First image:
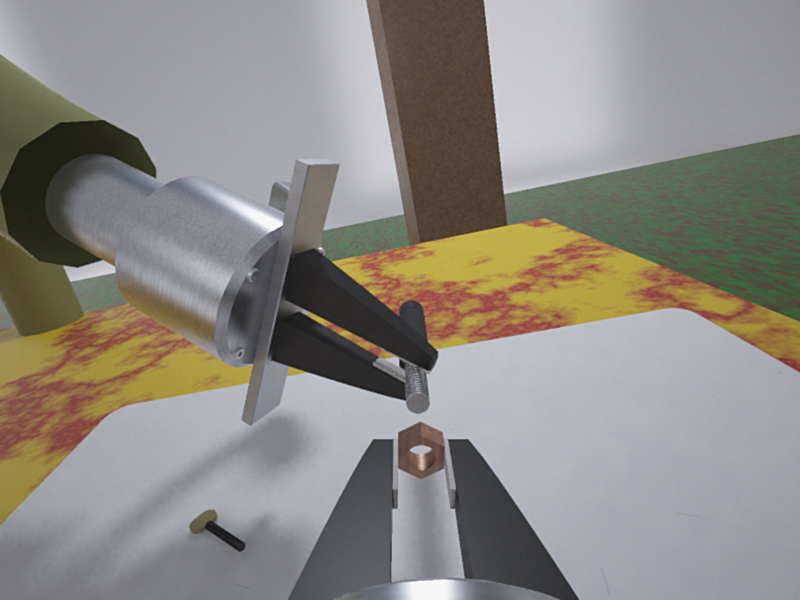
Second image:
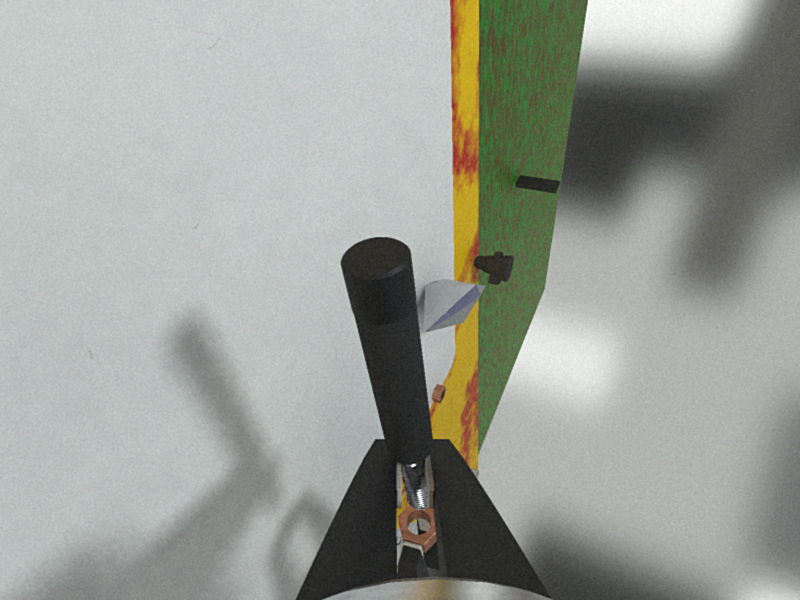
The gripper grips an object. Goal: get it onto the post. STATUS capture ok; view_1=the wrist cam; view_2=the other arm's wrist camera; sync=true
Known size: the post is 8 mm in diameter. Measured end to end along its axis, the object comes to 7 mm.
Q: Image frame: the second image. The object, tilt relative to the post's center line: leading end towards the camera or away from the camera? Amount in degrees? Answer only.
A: 1 deg towards
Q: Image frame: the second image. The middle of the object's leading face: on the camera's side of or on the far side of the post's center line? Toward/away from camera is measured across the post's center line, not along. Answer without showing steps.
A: far side
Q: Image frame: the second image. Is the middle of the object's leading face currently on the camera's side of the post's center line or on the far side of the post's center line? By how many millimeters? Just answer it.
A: 0.9 mm to the far side
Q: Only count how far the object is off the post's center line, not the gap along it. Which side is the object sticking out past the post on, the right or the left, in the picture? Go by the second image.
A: left
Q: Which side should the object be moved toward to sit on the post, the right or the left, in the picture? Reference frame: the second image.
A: right
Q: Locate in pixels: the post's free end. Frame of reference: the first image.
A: (417, 403)
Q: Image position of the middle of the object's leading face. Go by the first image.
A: (420, 442)
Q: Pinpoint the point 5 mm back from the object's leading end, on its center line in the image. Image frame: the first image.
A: (421, 453)
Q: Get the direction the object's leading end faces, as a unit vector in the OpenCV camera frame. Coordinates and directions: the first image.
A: [0.02, -0.35, 0.94]
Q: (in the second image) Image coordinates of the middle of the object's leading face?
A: (418, 522)
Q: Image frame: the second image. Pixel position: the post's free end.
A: (419, 497)
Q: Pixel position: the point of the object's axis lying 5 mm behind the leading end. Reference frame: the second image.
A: (419, 528)
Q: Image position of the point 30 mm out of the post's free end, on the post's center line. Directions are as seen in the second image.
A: (427, 538)
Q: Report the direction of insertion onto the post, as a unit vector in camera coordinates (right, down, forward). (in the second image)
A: [-0.12, -0.75, -0.65]
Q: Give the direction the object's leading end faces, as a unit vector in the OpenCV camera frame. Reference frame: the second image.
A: [-0.08, -0.74, -0.66]
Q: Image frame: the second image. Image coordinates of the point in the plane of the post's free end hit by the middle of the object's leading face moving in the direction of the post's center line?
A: (413, 496)
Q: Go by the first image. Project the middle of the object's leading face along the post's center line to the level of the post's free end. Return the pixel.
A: (418, 409)
